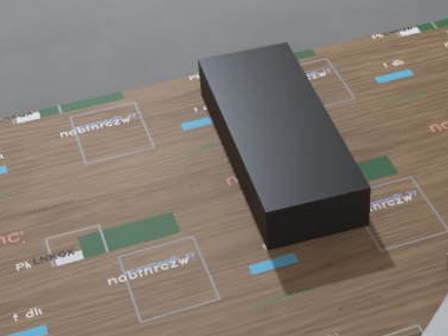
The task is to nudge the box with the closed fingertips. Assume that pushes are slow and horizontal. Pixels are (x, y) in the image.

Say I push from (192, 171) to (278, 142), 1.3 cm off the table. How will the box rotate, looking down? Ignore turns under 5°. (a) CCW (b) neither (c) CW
b
